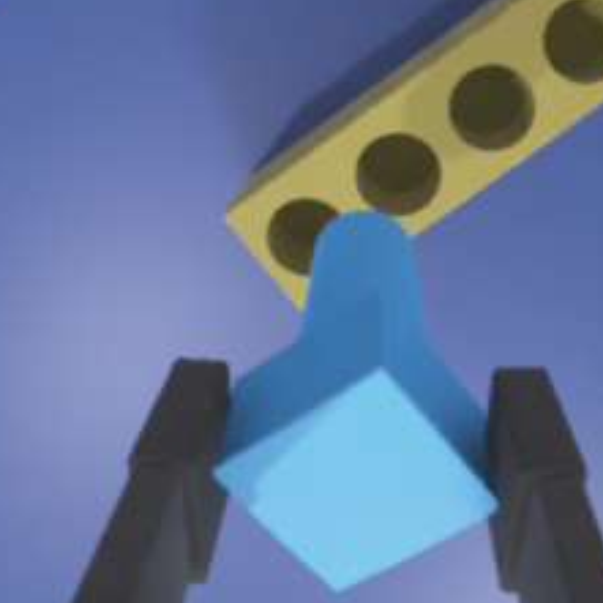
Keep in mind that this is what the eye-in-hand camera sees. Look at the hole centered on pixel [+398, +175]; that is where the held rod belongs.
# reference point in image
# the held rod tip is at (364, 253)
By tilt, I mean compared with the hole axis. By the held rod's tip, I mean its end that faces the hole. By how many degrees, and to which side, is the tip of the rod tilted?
2° to the left
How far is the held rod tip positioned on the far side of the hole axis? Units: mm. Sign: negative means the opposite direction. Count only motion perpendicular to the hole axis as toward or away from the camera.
11.8
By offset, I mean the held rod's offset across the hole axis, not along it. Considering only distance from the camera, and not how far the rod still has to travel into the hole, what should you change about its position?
Move it closer to the camera
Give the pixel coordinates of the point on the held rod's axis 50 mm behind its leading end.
(362, 334)
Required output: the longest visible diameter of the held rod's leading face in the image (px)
84 px
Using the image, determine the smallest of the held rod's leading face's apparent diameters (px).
78 px
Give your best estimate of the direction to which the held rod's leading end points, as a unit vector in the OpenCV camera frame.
[0.05, -0.21, 0.98]
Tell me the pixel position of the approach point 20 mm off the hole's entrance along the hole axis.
(397, 192)
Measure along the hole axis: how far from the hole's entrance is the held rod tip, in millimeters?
Hard to tell from this far: about 31 to 57 mm. A closer look would settle it.
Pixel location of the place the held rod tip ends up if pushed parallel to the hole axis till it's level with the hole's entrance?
(370, 206)
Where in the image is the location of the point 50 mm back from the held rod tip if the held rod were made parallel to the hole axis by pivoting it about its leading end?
(353, 334)
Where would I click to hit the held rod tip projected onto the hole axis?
(397, 217)
